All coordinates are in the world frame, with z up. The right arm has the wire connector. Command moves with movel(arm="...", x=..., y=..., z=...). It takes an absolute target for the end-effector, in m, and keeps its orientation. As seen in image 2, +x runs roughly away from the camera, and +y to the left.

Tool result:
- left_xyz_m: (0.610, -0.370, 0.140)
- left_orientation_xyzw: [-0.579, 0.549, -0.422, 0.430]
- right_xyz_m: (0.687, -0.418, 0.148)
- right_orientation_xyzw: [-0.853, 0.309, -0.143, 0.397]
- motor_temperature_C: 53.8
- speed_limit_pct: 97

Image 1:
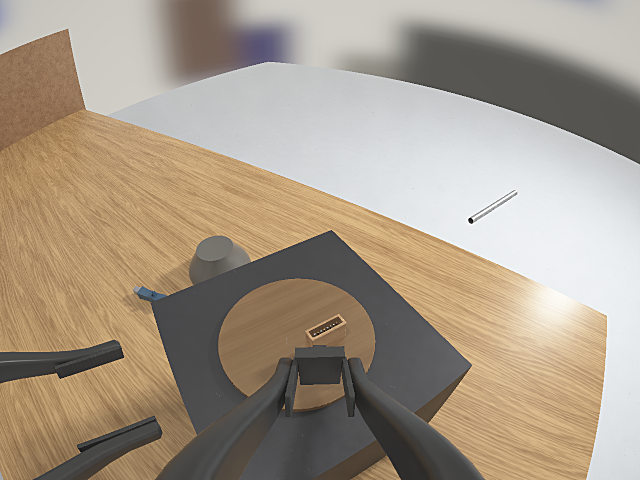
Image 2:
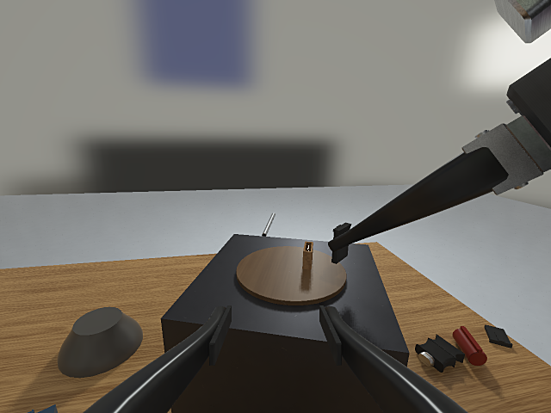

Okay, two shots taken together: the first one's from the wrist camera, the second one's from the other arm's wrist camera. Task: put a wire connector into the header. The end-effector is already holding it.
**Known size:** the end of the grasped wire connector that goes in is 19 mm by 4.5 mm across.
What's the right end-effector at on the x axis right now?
0.687
